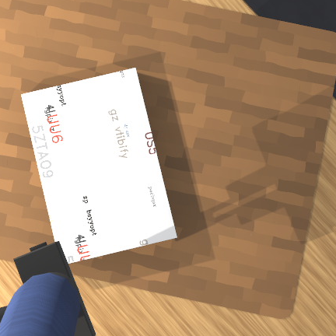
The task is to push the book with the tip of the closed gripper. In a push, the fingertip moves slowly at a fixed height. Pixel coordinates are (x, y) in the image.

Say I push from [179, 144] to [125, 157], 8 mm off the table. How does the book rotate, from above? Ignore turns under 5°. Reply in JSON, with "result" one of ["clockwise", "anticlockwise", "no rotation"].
{"result": "no rotation"}

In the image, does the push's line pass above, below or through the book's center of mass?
Through it

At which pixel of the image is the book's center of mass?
[98, 166]

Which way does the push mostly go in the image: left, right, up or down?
left
